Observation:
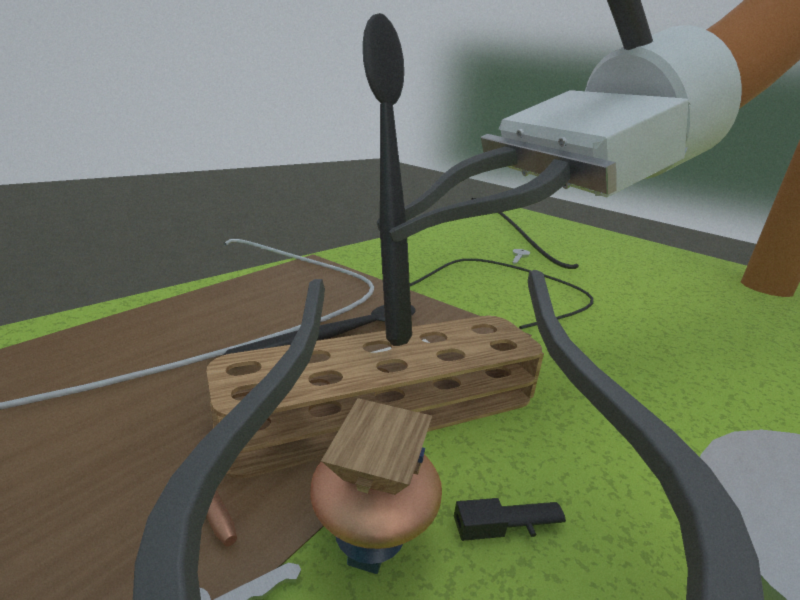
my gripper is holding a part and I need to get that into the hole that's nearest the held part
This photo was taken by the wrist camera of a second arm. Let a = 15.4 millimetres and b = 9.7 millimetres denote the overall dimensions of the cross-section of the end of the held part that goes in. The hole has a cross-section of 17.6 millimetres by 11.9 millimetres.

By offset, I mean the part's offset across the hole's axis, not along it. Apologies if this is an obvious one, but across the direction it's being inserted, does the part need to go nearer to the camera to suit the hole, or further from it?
further
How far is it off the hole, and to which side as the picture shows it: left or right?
3.0 mm to the right
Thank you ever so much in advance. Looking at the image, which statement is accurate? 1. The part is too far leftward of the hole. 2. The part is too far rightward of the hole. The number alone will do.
2
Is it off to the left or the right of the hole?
right
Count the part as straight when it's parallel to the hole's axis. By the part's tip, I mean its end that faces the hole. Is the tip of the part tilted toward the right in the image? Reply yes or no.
yes
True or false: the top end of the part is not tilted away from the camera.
False
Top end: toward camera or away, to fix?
toward
